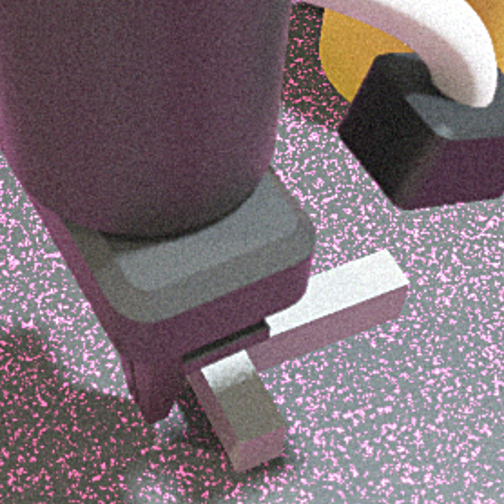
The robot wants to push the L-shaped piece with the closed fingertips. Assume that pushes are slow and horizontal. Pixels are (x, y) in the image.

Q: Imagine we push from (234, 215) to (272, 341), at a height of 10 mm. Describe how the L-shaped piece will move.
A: It slides along with almost no turn.

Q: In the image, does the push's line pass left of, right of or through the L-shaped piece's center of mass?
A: Through it

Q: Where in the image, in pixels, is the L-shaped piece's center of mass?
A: (278, 345)
